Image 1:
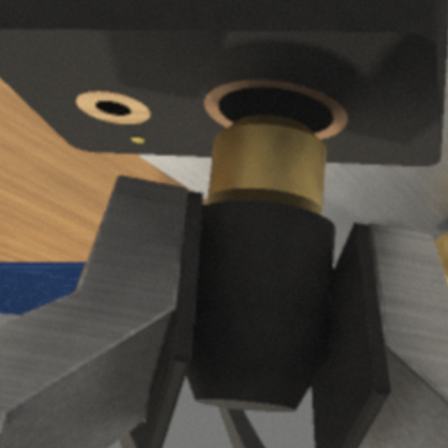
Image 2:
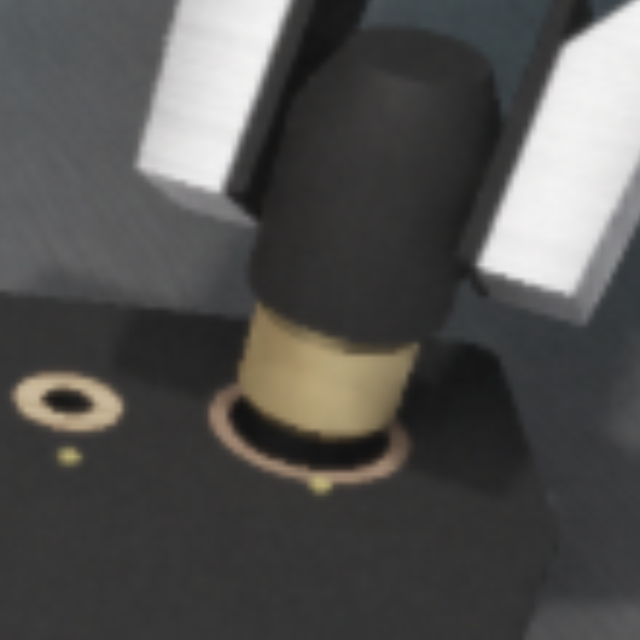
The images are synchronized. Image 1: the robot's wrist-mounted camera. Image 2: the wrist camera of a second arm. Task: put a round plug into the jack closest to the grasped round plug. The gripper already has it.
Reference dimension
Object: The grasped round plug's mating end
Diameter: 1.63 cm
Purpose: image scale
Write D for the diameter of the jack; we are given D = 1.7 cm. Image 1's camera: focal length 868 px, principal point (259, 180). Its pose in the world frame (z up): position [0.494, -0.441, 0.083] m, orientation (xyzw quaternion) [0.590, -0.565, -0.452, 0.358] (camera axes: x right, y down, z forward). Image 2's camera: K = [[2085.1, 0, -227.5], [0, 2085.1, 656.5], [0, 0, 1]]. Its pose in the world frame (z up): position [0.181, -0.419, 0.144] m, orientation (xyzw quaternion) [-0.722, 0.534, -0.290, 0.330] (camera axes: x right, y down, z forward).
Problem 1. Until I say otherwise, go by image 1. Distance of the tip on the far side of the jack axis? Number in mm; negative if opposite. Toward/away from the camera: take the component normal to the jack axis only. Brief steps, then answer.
Image 1: tip at (271, 131), jack at (275, 112)
Image 2: tip at (311, 410), jack at (308, 428)
Let g be the gap along the axis, d the offset away from image 1's camera, and s the offset to the right in image 1
s ≈ -0.2 mm
In image 1 it looks 2.7 mm out along the axis: 0.91 g + 0.41 d = 2.7
In image 2 it looks 1.8 mm out along the axis: 0.87 g - 0.49 d - 0.01 s = 1.8
Solving: g = 2.6 mm, d = 0.9 mm
So: 0.9

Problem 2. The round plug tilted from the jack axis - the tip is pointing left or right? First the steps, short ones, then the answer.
Tip at (271, 131)
30 mm back along its center line: (251, 337)
If it were straight, that would be at (243, 336)
The difference has a component of 8.3 px right
At about 7.48 px/mm, that's 8.3 / 7.48 = 1.1 mm
Its rear end leans asin(1.1 / 30) = 2° that way, so its tip points left
So: left
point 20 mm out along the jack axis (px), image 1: (257, 244)
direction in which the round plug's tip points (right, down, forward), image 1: [0.09, -0.94, 0.33]
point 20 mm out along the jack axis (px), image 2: (353, 256)
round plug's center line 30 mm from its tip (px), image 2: (393, 143)
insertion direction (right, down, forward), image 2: [-0.07, 0.79, 0.61]
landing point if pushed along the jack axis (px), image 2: (305, 431)
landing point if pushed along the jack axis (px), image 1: (273, 115)
